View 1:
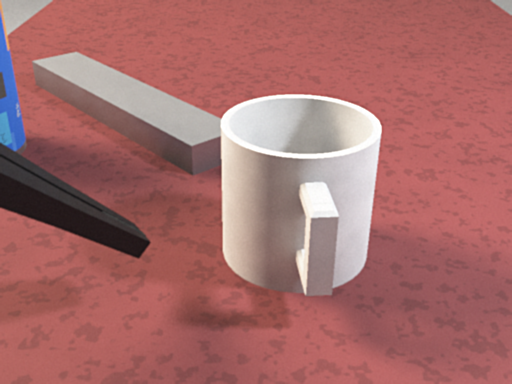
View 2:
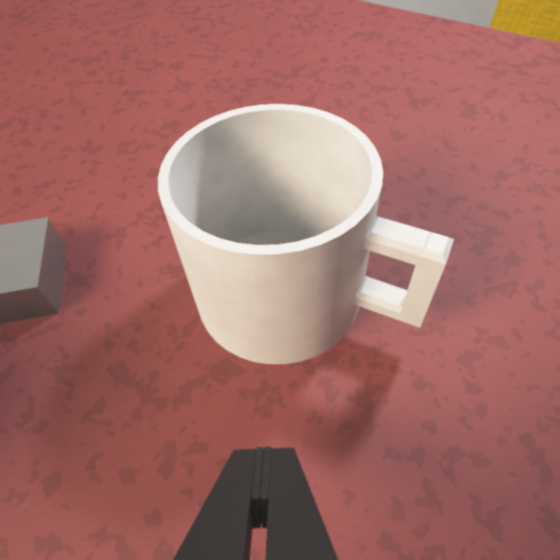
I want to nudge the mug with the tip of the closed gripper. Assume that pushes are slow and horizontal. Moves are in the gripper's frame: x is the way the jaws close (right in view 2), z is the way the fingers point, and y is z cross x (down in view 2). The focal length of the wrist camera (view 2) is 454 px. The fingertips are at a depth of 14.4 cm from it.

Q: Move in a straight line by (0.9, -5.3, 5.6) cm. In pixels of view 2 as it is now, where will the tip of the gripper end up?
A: (286, 267)

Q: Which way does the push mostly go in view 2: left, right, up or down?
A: up

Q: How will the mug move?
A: It slides along with almost no turn.

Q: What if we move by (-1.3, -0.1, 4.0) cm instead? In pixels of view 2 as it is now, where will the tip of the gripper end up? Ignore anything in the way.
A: (237, 402)

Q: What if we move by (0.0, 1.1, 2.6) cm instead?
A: (269, 448)

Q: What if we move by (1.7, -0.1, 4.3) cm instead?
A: (309, 396)
